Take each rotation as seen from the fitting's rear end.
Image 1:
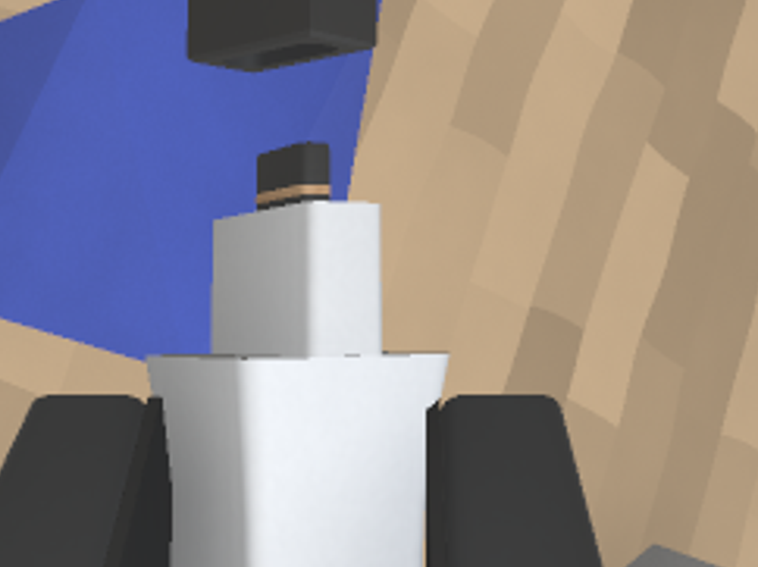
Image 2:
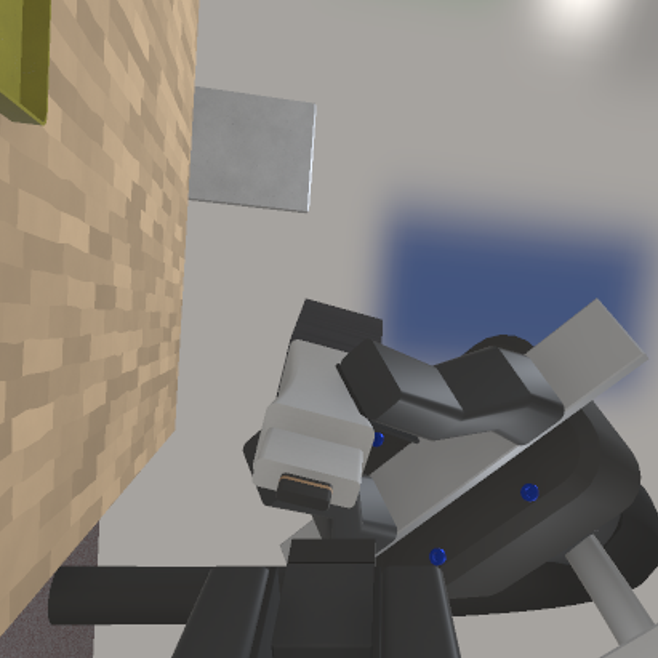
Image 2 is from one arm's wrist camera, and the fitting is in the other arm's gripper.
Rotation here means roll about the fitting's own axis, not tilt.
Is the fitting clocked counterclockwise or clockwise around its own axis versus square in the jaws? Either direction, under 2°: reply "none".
clockwise

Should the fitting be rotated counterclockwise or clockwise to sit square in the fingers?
counterclockwise
